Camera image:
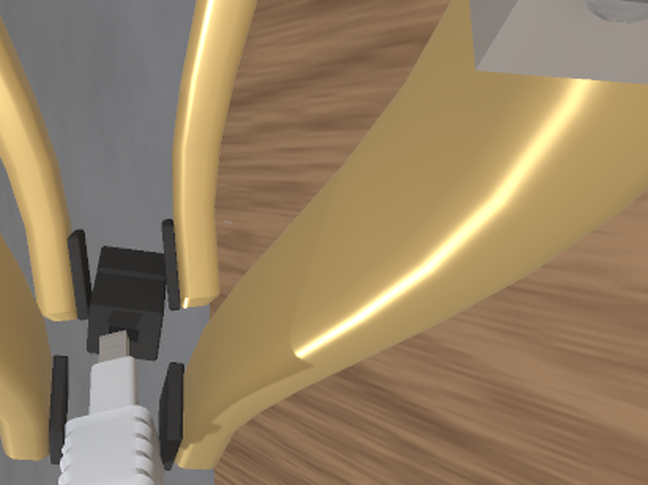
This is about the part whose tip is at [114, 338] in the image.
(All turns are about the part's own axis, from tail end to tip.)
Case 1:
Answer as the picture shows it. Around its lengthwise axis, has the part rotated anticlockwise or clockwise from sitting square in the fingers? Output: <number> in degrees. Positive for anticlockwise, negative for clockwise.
19
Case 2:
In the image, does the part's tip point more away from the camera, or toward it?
Away
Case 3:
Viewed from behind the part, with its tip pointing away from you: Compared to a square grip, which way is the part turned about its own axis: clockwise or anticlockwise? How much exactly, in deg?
Anticlockwise, 19 deg
